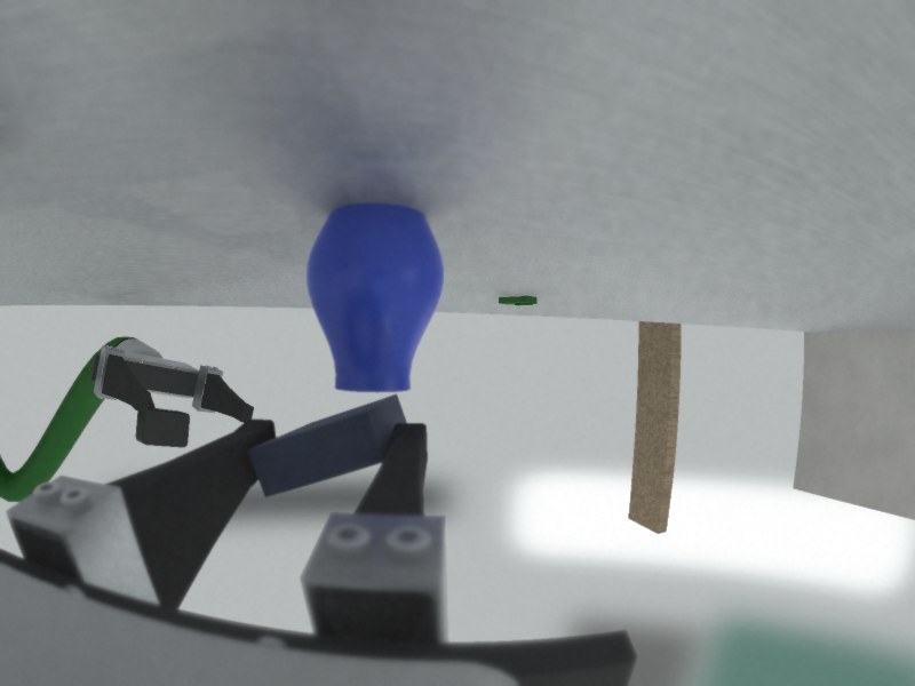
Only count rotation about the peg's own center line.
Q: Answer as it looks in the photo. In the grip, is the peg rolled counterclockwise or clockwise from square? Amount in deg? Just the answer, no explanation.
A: 19° counterclockwise
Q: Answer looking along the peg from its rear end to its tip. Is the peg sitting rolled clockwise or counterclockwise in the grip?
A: counterclockwise
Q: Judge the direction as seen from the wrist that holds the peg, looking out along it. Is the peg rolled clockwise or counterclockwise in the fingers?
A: counterclockwise
